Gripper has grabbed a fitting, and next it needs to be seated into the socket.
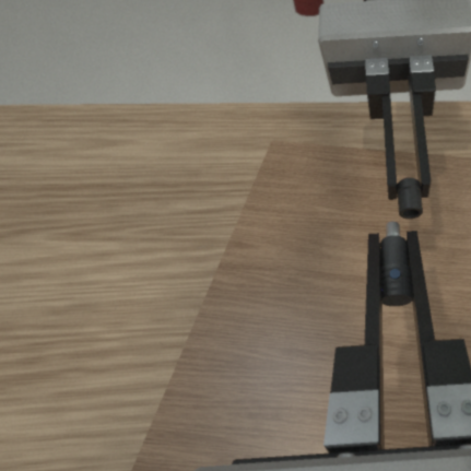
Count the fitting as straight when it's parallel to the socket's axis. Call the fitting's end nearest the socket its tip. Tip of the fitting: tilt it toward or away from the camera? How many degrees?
Toward, 11°
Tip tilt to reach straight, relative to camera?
11° toward the camera.
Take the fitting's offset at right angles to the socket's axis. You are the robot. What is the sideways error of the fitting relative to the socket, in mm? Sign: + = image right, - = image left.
-12.5 mm
